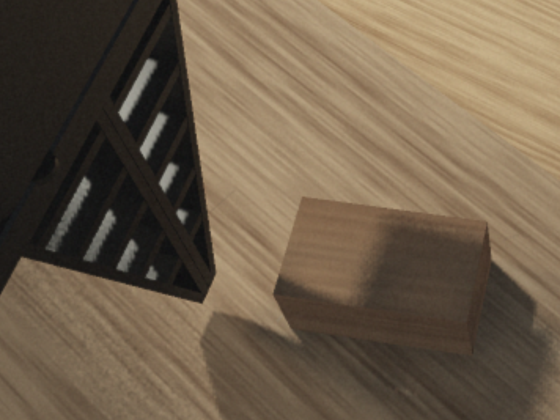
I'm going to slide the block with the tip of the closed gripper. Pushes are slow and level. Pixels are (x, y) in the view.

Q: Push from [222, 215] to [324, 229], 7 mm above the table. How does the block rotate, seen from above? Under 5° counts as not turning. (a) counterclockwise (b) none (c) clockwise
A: c
